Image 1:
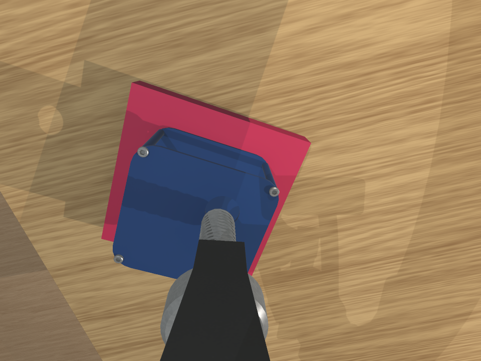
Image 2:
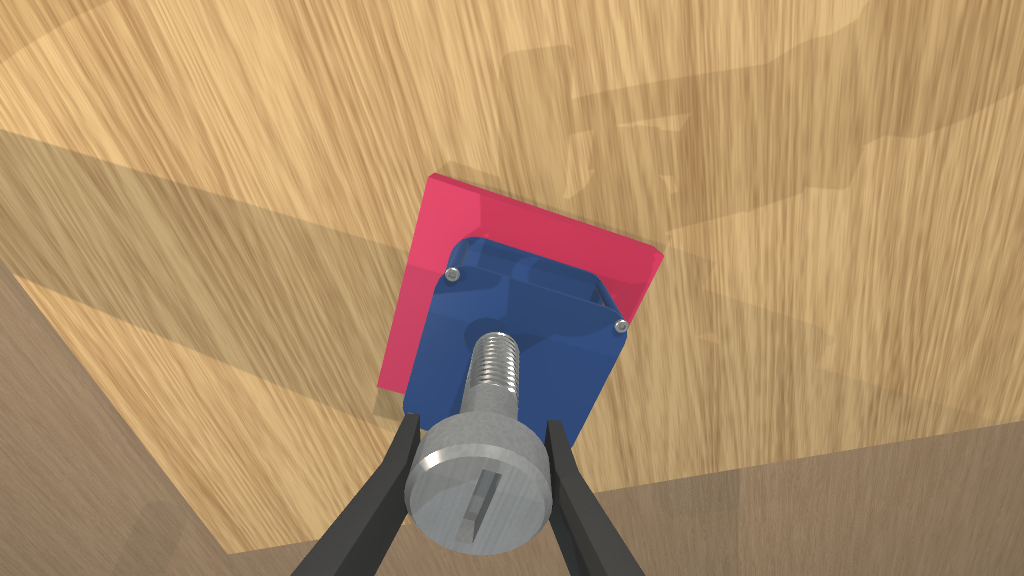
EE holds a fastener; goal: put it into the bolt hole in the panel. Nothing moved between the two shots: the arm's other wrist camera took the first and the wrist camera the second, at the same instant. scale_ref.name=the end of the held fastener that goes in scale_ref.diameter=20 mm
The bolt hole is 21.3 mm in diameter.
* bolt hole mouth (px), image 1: (222, 211)
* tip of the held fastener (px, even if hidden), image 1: (218, 222)
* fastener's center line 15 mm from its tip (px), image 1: (217, 236)
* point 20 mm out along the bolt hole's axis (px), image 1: (221, 229)
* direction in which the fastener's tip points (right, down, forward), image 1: [-0.05, -0.35, 0.94]
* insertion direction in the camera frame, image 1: [-0.03, -0.38, 0.92]
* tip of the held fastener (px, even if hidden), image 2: (496, 351)
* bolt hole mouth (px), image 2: (487, 339)
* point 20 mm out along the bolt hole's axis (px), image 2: (484, 364)
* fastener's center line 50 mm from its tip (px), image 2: (486, 431)
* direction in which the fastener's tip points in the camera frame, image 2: [0.04, -0.37, 0.93]
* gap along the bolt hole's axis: 6.0 mm
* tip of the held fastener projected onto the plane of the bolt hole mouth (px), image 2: (497, 343)
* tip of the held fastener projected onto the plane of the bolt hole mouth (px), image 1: (218, 217)
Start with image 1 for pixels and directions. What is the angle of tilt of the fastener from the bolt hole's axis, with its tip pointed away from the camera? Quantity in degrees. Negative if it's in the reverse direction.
2
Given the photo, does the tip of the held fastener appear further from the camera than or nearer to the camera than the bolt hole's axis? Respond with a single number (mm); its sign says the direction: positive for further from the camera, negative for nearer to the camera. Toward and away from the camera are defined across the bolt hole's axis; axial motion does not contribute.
4.4
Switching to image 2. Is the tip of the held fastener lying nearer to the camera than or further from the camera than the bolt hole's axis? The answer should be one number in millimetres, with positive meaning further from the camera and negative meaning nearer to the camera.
2.1
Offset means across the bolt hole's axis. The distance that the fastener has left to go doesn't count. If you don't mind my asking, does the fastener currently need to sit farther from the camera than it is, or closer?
closer
